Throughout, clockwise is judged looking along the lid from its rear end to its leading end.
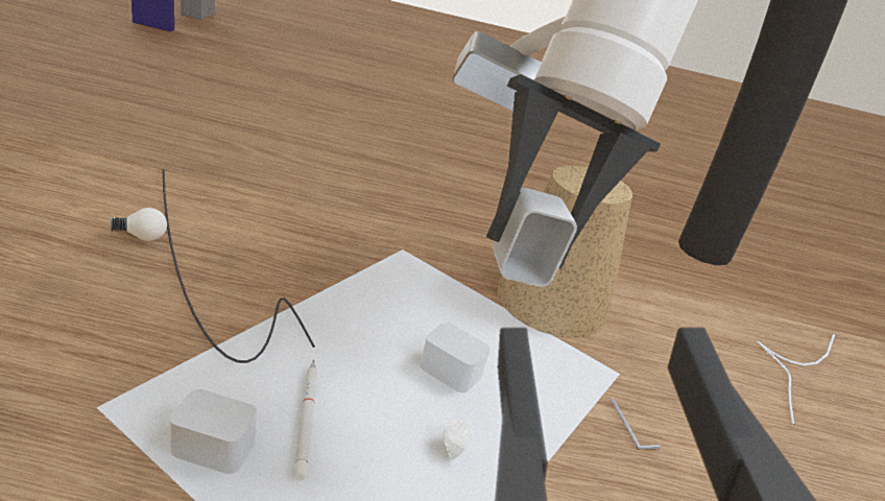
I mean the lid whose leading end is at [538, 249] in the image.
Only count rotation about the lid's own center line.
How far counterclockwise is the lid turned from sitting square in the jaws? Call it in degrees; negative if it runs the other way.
-7
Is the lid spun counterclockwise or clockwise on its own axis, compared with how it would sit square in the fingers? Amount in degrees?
7 degrees clockwise
